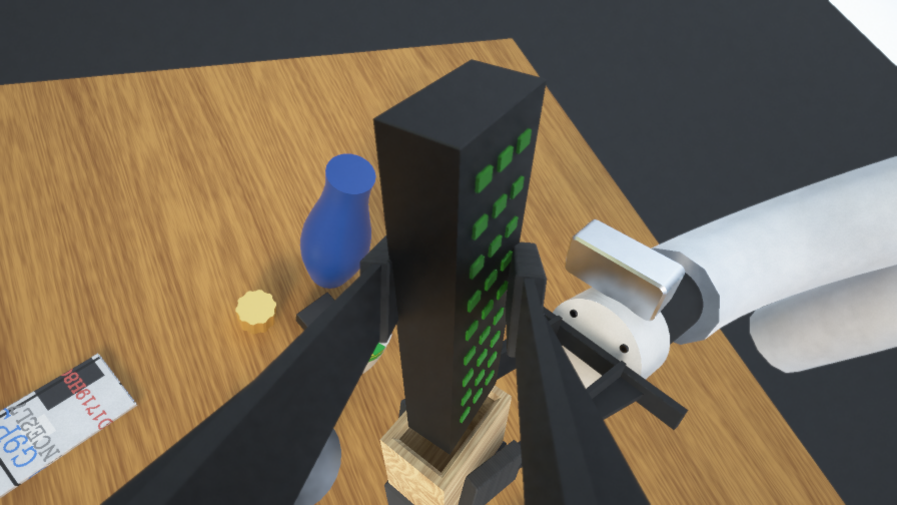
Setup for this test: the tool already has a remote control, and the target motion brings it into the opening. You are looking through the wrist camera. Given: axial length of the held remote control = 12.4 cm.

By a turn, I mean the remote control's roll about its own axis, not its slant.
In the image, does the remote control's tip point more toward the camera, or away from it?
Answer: Away
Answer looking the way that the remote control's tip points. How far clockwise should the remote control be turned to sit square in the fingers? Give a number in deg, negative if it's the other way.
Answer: -26
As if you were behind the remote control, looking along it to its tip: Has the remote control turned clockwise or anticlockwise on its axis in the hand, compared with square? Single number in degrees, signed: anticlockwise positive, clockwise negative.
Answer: -26
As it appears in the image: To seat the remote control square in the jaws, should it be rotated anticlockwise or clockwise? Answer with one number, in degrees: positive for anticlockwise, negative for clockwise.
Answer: +26
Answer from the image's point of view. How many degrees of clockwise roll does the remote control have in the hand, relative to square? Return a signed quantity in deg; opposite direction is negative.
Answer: +26
